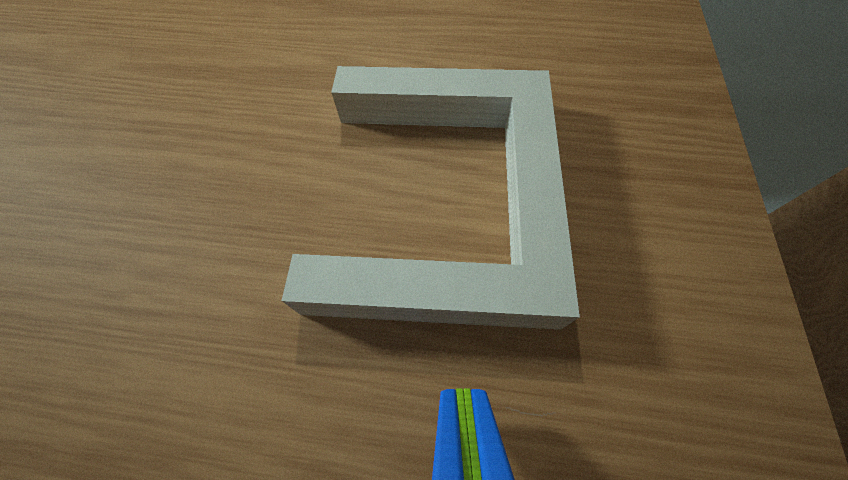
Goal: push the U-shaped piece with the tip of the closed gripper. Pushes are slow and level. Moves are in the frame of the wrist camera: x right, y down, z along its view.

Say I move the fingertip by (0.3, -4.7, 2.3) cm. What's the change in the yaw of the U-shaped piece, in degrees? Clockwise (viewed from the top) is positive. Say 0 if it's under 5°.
0

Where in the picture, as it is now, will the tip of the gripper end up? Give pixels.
(463, 255)

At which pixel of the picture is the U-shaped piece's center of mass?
(463, 182)

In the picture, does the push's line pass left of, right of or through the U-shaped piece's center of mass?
Through it

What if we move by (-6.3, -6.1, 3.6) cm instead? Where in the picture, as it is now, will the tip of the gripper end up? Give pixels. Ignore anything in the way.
(310, 222)
